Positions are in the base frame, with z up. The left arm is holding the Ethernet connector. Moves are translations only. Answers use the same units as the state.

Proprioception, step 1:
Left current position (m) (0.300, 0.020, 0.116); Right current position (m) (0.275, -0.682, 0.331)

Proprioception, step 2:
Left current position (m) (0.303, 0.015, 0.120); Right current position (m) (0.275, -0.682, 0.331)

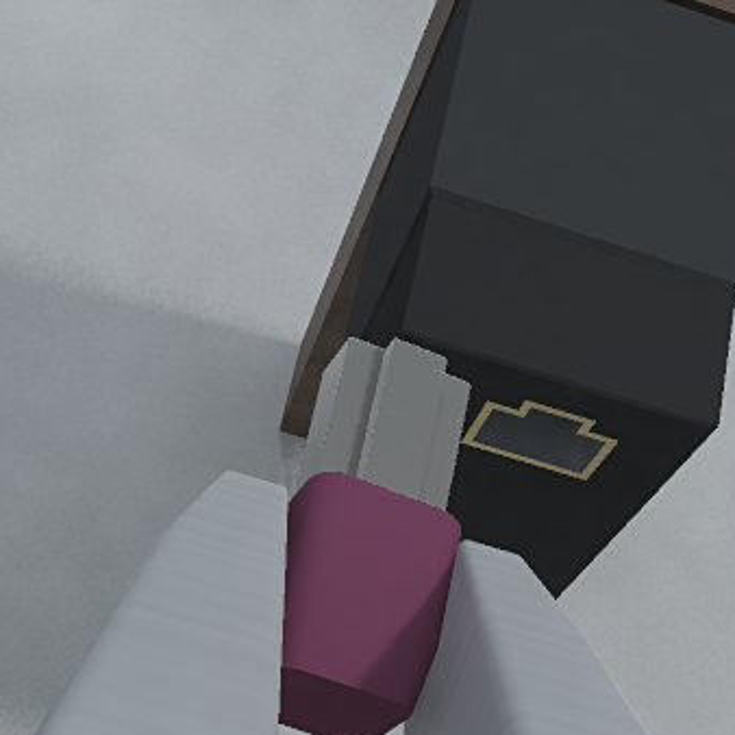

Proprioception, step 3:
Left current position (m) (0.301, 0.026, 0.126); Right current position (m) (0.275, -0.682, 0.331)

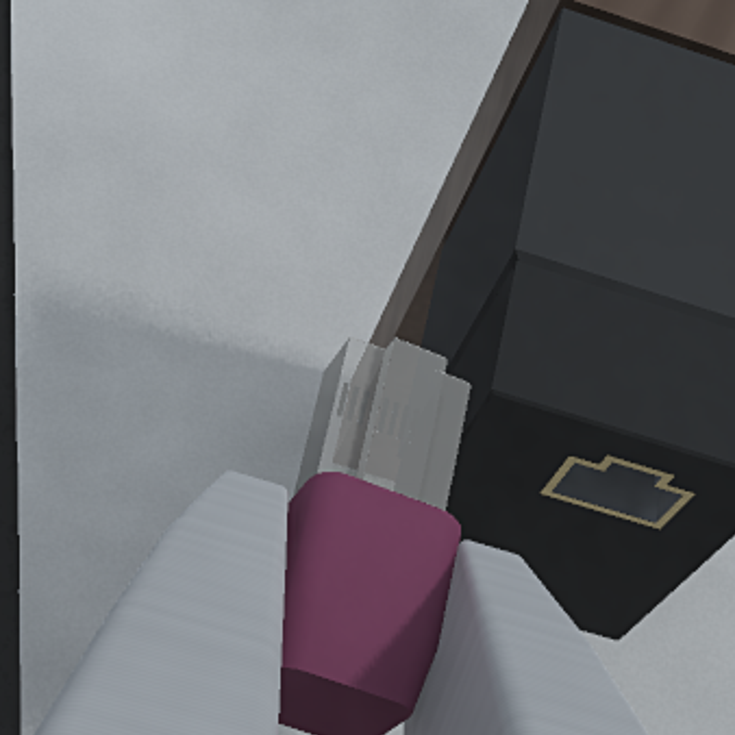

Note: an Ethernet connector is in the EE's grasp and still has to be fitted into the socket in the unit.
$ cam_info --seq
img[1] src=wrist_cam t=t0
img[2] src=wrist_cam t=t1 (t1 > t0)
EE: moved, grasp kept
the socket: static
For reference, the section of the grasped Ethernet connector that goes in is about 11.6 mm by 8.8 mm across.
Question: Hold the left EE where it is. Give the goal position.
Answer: (0.301, 0.026, 0.126)
